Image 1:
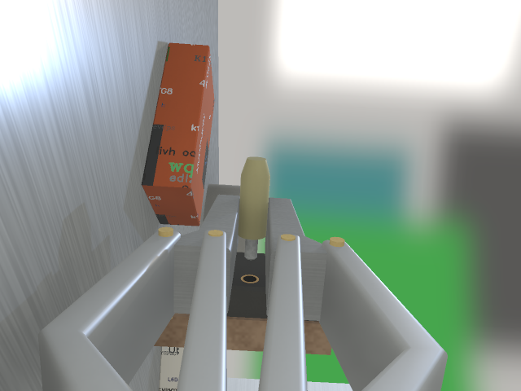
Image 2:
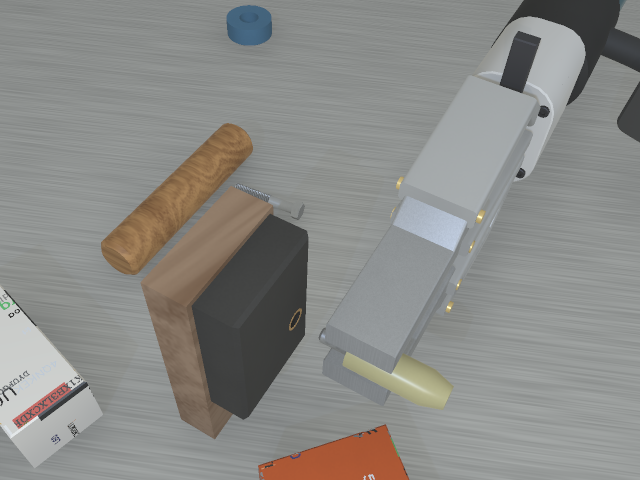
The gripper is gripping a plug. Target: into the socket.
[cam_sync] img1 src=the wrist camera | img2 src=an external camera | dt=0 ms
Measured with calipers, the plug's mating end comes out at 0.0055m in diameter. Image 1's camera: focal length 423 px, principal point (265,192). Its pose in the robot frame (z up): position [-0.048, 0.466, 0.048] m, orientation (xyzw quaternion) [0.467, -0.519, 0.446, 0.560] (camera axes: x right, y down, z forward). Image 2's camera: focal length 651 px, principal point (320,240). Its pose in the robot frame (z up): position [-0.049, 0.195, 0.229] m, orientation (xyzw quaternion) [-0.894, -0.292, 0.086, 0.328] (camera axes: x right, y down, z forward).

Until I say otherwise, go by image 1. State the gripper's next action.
It's lined up and straight, so slide it straight in.
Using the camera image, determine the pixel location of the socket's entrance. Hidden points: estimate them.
(249,278)
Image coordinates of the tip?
(250,258)
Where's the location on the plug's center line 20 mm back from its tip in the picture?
(253,214)
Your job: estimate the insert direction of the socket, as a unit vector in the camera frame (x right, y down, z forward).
[-0.06, 0.96, 0.26]
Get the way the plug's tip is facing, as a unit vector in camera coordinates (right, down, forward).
[-0.06, 0.96, 0.26]
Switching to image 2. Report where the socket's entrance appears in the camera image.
(295,319)
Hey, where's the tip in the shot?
(321,333)
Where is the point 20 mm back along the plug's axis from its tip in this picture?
(377,361)
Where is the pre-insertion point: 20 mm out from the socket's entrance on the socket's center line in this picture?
(349,347)
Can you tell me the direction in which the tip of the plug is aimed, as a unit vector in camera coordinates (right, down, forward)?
[-0.87, -0.40, 0.29]
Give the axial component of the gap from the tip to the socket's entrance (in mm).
10
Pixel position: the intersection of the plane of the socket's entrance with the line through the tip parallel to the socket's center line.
(295,319)
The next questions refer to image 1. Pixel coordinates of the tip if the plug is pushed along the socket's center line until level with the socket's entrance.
(249,278)
